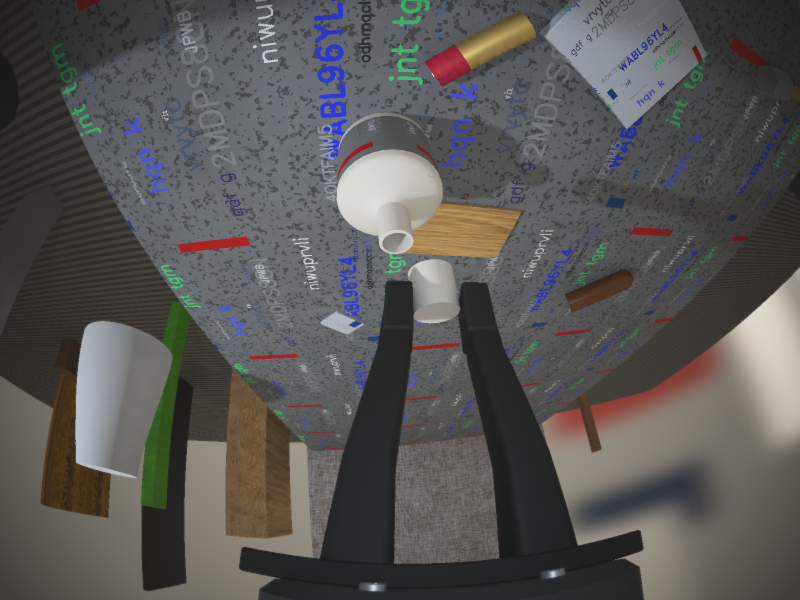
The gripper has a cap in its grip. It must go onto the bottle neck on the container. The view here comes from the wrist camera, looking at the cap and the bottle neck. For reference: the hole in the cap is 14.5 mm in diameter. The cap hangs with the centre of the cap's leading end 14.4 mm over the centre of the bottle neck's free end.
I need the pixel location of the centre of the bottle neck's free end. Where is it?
(396, 242)
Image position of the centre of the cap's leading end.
(430, 271)
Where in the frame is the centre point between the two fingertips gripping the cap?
(435, 295)
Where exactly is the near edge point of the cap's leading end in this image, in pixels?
(428, 259)
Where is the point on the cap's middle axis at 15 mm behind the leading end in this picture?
(436, 306)
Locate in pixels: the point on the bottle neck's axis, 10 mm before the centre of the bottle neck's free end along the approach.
(399, 261)
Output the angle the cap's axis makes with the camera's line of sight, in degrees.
59 degrees
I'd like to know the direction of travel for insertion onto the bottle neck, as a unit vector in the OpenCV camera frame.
[-0.11, -0.82, 0.56]
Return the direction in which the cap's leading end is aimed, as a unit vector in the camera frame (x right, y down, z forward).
[-0.10, -0.88, 0.46]
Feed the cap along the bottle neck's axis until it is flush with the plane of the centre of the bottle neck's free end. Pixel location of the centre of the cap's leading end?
(424, 243)
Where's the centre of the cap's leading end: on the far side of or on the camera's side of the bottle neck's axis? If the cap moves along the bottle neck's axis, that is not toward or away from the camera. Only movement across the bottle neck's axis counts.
Far side
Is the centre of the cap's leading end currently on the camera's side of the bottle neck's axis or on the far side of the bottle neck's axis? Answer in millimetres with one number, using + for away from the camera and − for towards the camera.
3.4
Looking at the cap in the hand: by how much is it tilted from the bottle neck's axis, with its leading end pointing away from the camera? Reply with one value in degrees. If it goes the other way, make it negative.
-6
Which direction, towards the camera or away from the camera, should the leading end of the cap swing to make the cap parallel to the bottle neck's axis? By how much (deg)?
Away, 6 degrees
